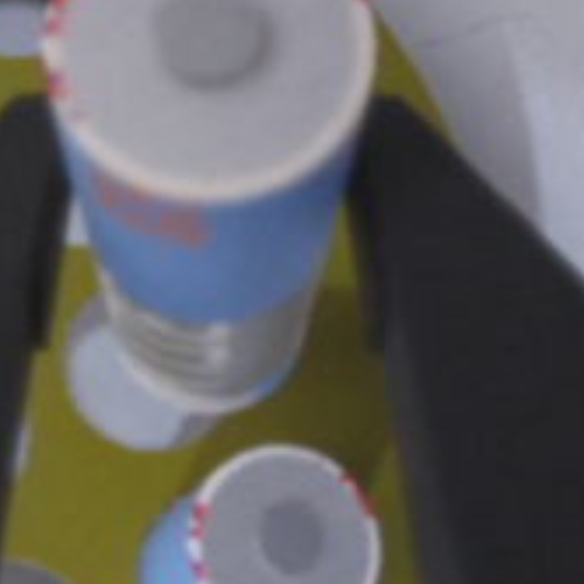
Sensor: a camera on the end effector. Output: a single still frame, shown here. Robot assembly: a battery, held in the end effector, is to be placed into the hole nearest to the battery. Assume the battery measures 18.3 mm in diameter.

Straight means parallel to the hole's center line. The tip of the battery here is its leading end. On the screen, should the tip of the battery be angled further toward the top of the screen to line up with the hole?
No

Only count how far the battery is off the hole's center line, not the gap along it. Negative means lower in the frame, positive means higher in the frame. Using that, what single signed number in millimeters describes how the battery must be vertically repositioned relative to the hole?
+2.6 mm

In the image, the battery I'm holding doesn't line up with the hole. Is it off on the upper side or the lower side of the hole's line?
lower

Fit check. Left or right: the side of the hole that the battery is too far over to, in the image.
Right

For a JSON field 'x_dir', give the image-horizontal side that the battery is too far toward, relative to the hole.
right

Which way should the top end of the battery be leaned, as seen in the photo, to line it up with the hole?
Right
